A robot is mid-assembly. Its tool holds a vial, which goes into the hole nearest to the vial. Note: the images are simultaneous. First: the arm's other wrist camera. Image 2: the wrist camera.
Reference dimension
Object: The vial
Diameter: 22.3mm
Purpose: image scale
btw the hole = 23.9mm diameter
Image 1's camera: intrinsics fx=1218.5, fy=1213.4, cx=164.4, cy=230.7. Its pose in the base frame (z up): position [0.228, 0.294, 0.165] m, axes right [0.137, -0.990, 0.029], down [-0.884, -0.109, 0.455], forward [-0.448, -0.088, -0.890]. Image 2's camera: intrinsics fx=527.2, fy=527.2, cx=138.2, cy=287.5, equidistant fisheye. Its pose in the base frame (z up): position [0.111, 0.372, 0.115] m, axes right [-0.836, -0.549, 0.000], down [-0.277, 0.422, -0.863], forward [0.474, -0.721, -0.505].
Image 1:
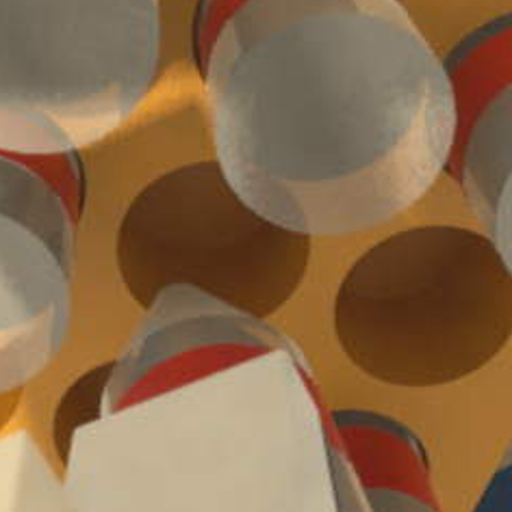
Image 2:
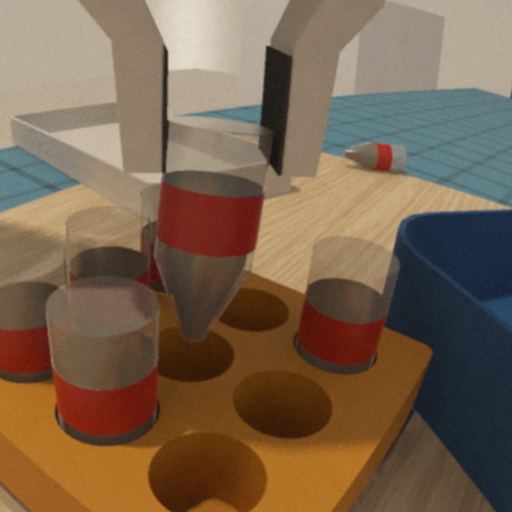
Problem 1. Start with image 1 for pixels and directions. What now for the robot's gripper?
Tilt the vial's back end 6.4° left and 2.5° toward the camera, pivoting on its tip. Move the vial 5 mm right and 2 mm toward the camera. Then slide it straight in.
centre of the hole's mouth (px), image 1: (213, 249)
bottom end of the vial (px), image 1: (178, 302)
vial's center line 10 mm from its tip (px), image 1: (192, 350)
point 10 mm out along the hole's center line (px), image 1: (219, 290)
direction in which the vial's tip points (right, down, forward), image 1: [-0.14, -0.48, 0.87]
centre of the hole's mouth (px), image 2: (188, 352)
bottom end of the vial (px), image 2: (192, 337)
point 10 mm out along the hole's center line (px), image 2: (190, 319)
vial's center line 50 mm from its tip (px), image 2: (220, 126)
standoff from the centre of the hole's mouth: 9 mm
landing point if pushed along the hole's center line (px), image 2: (190, 364)
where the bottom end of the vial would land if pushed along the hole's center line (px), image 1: (175, 267)
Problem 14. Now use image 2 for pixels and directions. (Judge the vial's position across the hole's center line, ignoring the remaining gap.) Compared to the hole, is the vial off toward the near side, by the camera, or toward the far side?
Toward the near side, 5 mm.
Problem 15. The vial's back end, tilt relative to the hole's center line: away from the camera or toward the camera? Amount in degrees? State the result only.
away, 5.7°
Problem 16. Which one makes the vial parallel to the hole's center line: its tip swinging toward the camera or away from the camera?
away
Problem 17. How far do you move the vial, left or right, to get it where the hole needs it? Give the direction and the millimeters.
1 mm left
